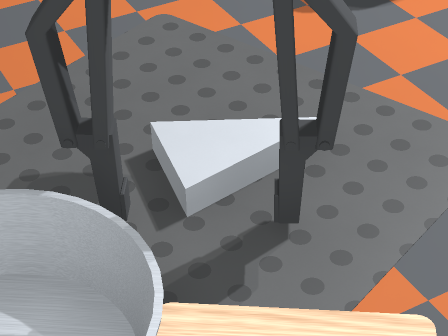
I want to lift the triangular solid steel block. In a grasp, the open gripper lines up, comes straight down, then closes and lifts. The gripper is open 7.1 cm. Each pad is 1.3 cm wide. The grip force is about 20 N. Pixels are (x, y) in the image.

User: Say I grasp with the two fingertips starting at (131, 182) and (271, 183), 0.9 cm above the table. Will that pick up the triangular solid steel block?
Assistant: No.
